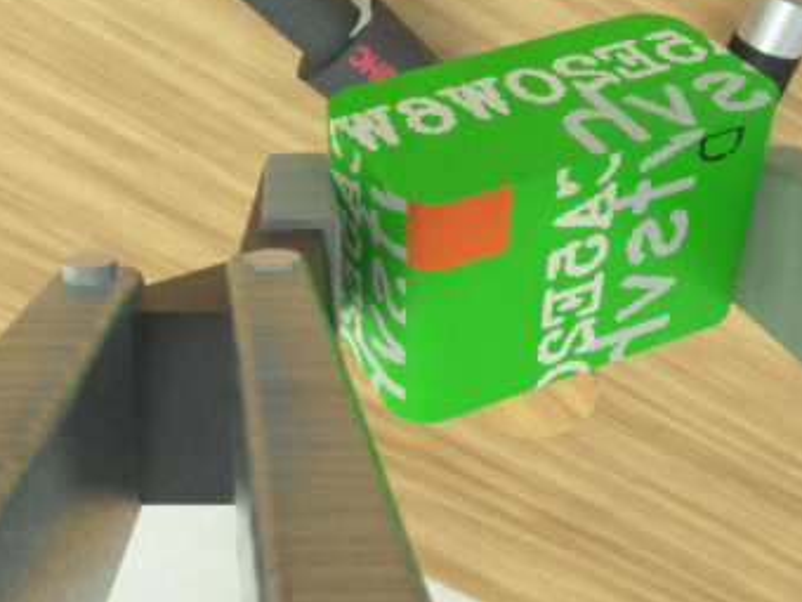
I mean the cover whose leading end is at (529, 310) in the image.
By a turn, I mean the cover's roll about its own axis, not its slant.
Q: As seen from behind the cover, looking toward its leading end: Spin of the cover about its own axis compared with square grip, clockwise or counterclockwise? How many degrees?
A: 22° counterclockwise
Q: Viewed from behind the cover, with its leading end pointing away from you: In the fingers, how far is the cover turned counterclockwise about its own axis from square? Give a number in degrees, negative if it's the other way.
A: 22
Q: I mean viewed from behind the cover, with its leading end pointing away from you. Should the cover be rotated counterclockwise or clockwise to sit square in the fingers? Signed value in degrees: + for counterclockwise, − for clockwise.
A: -22
